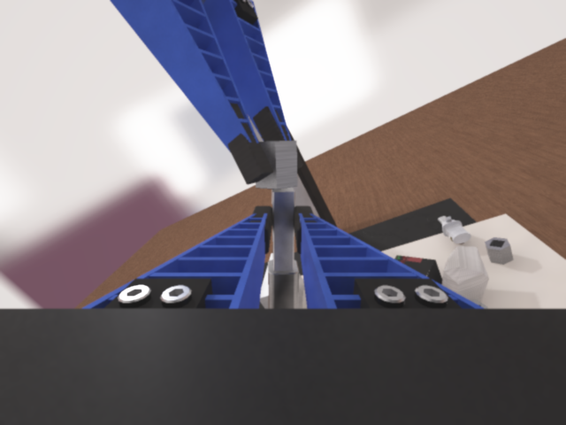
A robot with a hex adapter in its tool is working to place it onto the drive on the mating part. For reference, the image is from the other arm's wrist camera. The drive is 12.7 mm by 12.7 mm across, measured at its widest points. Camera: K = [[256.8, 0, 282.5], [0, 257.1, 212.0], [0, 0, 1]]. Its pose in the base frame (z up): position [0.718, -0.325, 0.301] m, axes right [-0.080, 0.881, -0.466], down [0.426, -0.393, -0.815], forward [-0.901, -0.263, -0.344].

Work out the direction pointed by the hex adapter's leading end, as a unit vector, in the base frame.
[0.17, -0.42, -0.89]
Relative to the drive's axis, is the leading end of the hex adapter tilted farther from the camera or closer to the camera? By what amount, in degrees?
1° closer
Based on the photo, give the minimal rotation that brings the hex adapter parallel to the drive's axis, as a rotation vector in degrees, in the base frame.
[-2, 1, -1]
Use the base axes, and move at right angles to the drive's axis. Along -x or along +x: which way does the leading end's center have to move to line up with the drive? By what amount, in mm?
Unclear from this view: probably between 2 mm -x and 10 mm +x. I'd look again from closer, or from another side.
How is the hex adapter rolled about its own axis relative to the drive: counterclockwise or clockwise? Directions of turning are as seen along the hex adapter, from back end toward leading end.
Counterclockwise
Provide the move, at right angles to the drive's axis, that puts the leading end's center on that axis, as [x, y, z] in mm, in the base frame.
[0.6, 3.5, -1.7]
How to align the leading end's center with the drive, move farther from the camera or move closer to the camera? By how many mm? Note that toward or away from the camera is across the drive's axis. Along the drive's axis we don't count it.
Unclear from this view: probably between 8 mm closer and 4 mm farther. A closer look or another angle would help.
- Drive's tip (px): [283, 189]
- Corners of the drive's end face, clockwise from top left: [271, 187], [292, 187], [295, 191], [272, 192]
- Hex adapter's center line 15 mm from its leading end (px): [275, 159]
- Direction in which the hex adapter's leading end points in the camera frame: [0.03, 0.96, 0.27]
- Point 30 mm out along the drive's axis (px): [283, 135]
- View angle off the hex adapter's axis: 81°
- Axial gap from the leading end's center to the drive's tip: 2 mm
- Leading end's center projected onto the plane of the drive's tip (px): [276, 189]
